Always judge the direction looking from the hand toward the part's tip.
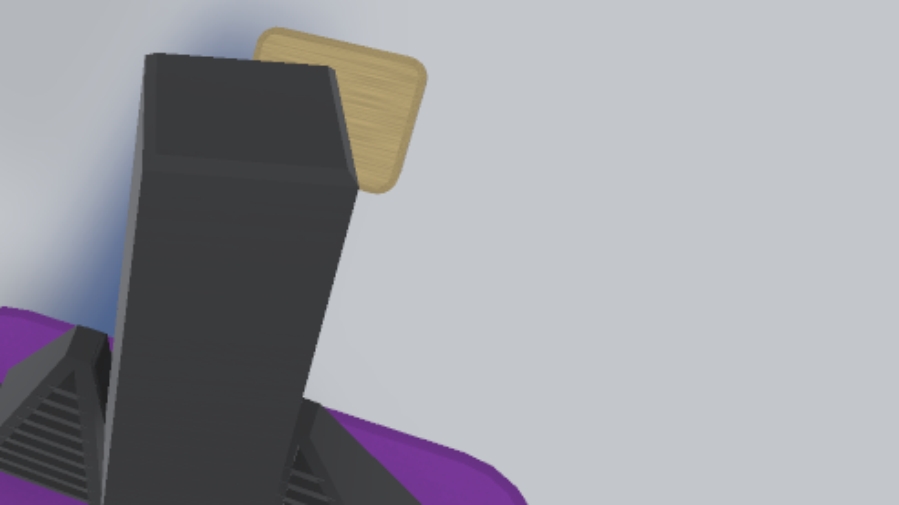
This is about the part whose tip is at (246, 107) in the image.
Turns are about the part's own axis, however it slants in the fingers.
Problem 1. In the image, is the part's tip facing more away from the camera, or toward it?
toward
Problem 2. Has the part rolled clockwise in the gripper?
yes
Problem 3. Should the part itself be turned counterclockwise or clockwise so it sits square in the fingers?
counterclockwise
